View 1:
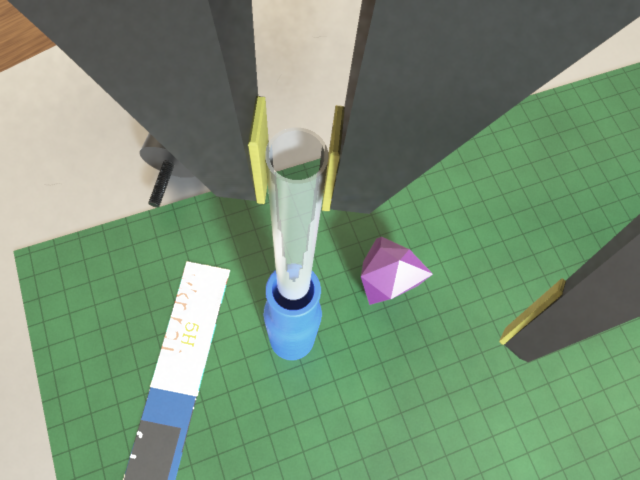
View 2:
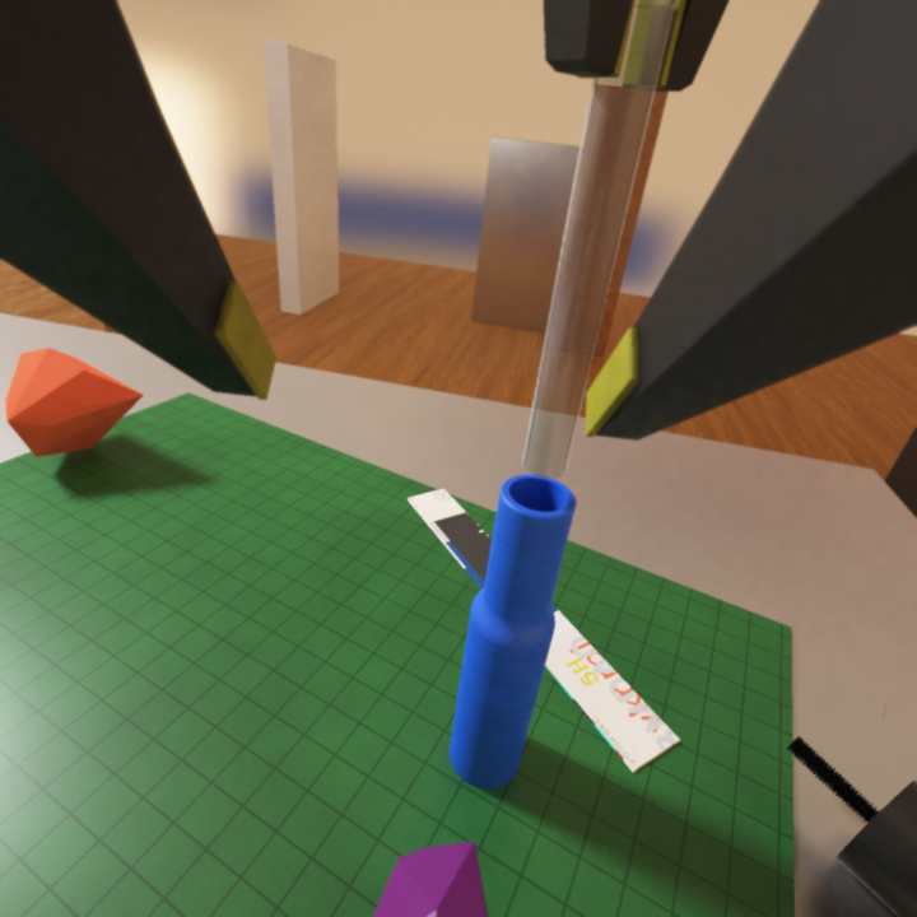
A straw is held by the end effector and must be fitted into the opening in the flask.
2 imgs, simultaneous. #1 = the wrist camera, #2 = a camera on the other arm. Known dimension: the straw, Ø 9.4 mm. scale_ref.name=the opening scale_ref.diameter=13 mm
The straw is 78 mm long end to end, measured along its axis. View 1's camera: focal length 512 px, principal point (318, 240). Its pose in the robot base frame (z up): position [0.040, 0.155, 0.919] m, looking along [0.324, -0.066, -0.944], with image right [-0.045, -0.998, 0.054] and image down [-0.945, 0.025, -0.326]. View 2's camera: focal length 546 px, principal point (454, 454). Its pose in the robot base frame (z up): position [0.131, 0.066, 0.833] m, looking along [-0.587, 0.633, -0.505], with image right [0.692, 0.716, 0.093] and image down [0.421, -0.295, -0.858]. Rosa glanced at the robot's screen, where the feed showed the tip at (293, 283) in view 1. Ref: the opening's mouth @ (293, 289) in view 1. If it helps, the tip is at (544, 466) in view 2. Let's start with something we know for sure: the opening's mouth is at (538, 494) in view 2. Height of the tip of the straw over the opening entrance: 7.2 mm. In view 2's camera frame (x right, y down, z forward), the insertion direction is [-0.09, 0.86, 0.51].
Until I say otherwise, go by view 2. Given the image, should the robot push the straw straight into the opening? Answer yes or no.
Yes. It's lined up and straight, so guide it straight in.
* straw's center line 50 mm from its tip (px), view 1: (295, 221)
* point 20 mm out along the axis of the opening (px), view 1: (293, 271)
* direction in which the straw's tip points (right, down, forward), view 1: [-0.05, 0.33, 0.94]
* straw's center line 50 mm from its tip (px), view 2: (597, 211)
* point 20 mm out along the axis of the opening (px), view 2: (555, 412)
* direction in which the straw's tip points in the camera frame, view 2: [-0.09, 0.86, 0.51]
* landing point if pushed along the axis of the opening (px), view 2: (538, 494)
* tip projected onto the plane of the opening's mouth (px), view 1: (293, 289)
